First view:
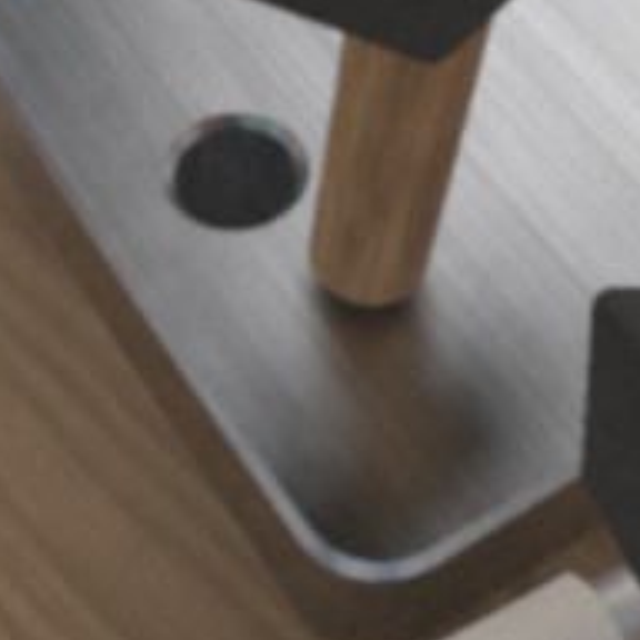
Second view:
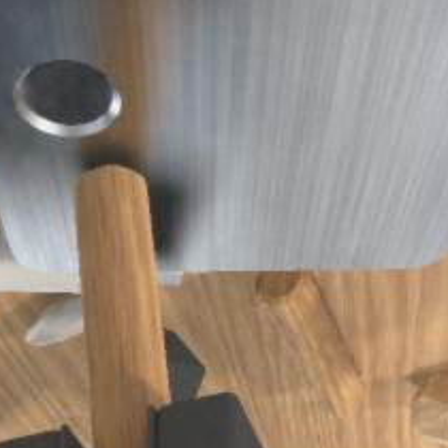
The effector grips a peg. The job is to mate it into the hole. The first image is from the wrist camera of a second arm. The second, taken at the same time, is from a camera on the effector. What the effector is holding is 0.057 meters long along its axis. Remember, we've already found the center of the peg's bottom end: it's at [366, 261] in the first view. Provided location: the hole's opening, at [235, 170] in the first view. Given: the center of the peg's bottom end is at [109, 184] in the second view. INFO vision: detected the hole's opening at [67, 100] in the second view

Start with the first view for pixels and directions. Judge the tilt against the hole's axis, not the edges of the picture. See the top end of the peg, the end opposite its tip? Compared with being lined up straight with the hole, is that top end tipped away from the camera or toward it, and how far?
Away from the camera, 2.0 degrees.

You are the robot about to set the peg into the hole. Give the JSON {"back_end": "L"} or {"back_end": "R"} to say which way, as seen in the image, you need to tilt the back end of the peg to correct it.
{"back_end": "L"}

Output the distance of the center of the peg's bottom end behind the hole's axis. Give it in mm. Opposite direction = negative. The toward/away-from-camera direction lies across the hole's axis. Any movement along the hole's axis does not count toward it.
-10.7

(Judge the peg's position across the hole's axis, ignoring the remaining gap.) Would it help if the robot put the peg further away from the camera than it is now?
Yes

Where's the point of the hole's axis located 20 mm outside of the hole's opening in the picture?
[224, 17]

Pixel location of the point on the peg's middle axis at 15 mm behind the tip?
[391, 147]

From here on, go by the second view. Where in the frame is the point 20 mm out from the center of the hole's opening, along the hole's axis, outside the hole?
[59, 239]

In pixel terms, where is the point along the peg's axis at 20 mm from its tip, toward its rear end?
[121, 313]

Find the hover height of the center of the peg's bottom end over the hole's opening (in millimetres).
1.1

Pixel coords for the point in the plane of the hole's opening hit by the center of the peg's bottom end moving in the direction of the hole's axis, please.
[109, 177]

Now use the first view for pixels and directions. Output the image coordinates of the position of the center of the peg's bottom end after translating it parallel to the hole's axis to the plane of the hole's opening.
[366, 269]

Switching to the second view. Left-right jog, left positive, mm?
5.9 mm
